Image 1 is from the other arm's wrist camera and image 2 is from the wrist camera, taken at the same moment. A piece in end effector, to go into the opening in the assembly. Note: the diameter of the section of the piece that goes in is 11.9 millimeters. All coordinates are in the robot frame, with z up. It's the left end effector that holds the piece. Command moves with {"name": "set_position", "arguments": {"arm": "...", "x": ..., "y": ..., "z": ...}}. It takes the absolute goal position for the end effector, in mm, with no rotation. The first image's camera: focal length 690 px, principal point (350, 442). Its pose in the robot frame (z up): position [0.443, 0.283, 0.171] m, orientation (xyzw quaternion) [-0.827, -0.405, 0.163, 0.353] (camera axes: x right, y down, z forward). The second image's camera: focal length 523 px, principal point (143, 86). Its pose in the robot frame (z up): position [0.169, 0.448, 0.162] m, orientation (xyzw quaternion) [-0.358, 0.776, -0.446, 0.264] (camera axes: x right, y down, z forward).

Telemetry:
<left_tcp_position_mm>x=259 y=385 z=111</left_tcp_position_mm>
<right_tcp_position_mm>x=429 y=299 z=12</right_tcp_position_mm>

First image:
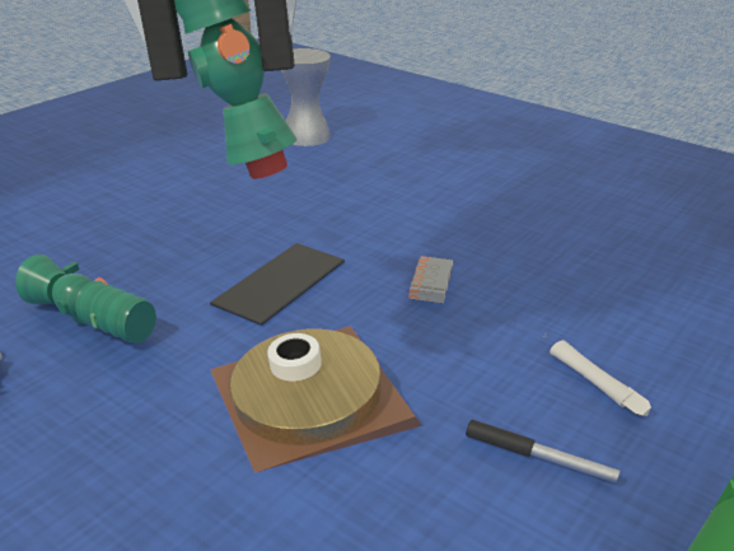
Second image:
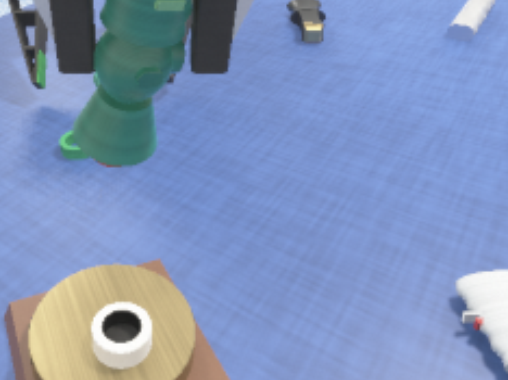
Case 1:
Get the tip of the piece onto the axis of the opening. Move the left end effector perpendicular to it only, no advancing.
{"name": "set_position", "arguments": {"arm": "left", "x": 259, "y": 383, "z": 111}}
